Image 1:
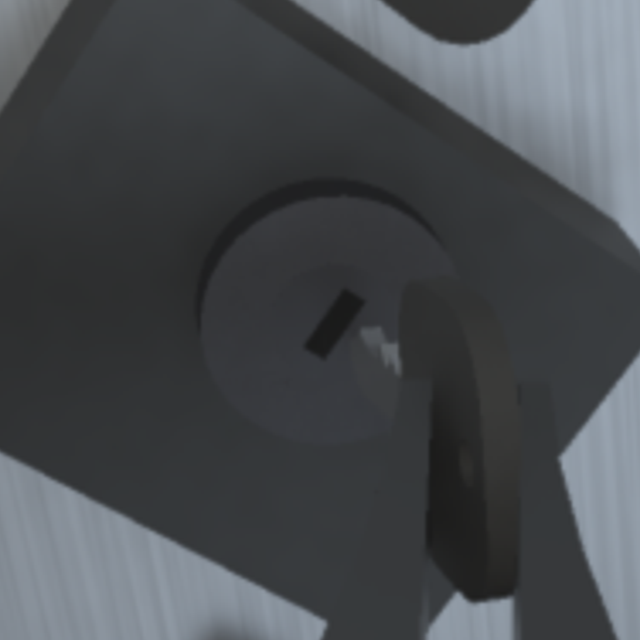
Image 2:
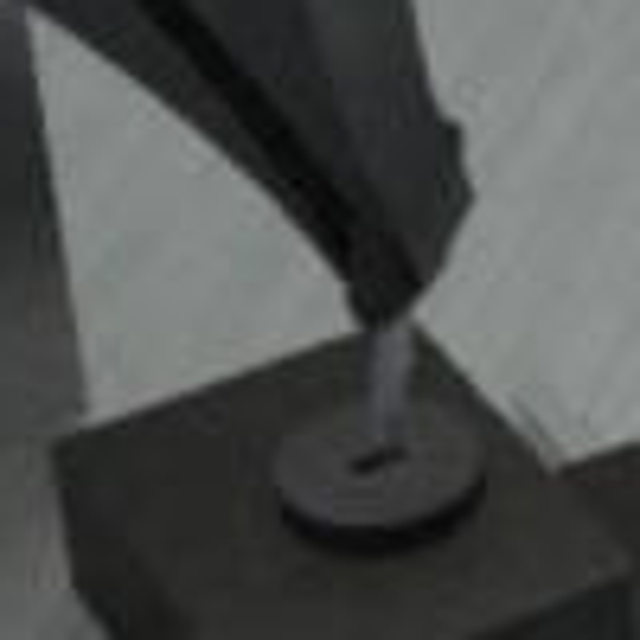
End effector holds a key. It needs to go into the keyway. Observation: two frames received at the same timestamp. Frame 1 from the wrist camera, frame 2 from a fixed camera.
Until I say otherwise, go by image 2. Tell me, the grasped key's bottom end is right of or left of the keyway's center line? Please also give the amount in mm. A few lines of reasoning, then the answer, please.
Tip at (385, 452), keyway at (378, 460)
Gap along the axis ≈ 3.1 mm
Pushed straight in, it lands at (387, 470)
Its miss has a component of 8.3 px right
Scale that way ≈ 7.83 px/mm
Offset = 8.3 / 7.83 = 1.1 mm
Answer: Right, 1.1 mm
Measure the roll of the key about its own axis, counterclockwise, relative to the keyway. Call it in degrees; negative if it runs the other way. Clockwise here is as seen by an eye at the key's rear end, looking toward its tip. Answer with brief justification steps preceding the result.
Across its tip, its midline runs from (378, 449) to (392, 454)
Matched to the keyway, that would run from (382, 448) to (389, 456)
So it's rolled about 37° counterclockwise
Answer: +37
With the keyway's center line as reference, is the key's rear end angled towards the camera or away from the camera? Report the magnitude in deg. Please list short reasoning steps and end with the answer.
If it were straight, the key would be seen about 51° from end-on
It's seen about 57° from end-on
Its rear end leans 57 - 51 = 6° away from the camera, so its tip points towards the camera
Answer: Away, 6°
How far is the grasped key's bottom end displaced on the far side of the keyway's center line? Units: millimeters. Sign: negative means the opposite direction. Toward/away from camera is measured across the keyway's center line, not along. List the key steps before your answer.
Image 2: tip at (385, 452), keyway at (378, 460)
Image 1: tip at (360, 347), keyway at (334, 324)
Let g be the gap along the axis, d the offset away from image 2's camera, and s the offset to the right in image 2
s ≈ 1.1 mm
In image 2 it looks 1.0 mm out along the axis: 0.78 g + 0.63 d = 1.0
In image 1 it looks 3.1 mm out along the axis: 0.4 g - 0.89 d - 0.22 s = 3.1
Solving: g = 3.2 mm, d = -2.3 mm
Answer: -2.3
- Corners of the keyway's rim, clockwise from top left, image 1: (344, 287), (366, 301), (324, 360), (301, 347)
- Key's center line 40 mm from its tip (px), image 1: (474, 452)
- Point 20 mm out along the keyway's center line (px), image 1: (364, 405)
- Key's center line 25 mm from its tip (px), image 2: (400, 289)
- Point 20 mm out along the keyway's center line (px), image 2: (364, 341)
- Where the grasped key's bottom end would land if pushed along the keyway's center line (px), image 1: (355, 335)
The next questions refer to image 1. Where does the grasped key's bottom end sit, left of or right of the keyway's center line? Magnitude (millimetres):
Right, 1.6 mm
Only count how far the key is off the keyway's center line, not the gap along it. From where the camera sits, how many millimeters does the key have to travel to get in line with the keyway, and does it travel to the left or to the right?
1.6 mm, to the left
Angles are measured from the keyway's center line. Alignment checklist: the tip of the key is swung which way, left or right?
left
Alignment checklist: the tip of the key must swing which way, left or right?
right
